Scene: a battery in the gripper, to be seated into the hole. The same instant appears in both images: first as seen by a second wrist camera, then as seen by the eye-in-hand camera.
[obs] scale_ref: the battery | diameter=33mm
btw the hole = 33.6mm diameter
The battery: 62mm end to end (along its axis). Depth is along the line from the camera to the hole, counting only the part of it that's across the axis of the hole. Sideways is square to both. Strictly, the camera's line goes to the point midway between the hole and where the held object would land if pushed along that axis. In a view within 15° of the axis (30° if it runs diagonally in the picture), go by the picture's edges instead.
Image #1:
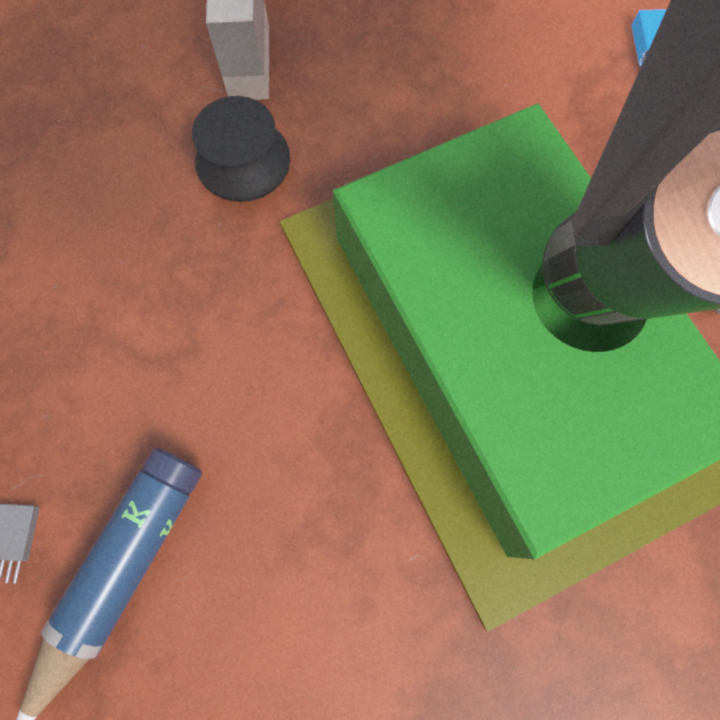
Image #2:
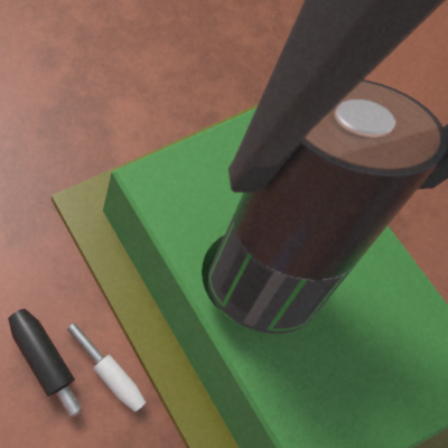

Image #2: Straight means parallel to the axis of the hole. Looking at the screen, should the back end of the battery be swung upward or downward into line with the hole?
downward
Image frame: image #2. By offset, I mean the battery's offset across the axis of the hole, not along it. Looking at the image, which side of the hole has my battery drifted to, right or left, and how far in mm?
Left, 0.9 mm
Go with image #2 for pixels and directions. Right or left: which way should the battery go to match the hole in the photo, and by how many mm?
Right, 0.9 mm
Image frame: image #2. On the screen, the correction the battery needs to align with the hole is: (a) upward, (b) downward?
(a) upward
